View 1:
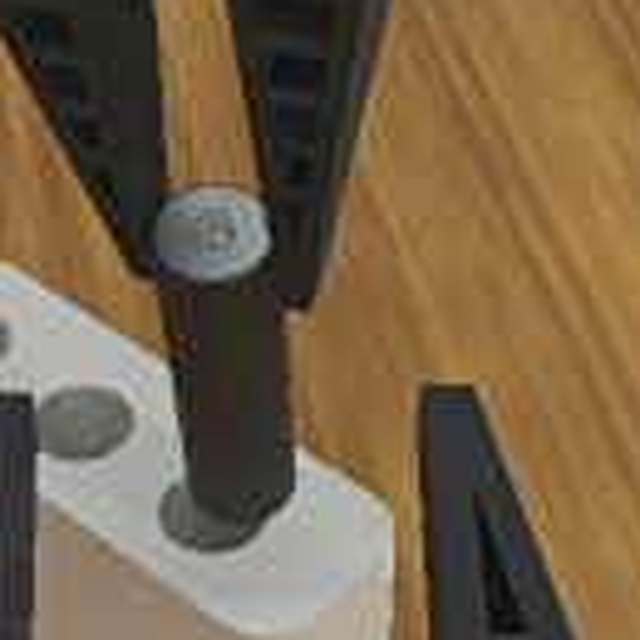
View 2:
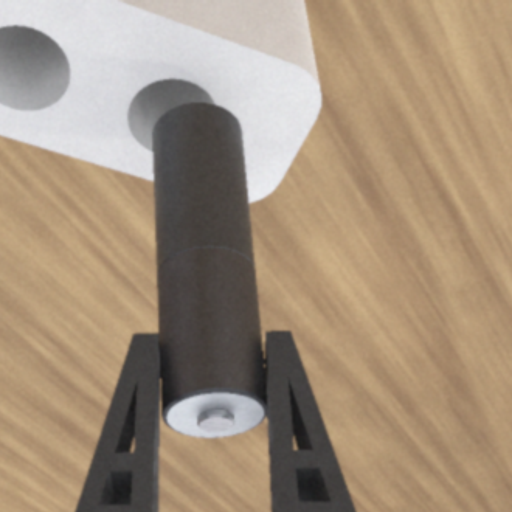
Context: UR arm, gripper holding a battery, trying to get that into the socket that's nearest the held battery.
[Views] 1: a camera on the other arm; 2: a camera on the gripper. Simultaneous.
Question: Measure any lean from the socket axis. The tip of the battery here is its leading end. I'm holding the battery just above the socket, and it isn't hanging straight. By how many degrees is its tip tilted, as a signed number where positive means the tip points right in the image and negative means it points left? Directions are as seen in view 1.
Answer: 3°
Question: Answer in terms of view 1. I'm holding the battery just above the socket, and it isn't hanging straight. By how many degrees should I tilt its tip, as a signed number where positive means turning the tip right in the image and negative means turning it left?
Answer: -3°
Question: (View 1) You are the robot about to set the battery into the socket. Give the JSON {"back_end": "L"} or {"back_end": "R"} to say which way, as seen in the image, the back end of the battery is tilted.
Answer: {"back_end": "L"}
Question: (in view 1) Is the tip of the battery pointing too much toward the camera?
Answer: No
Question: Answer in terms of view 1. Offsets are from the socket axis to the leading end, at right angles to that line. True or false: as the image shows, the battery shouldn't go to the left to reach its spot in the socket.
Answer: False
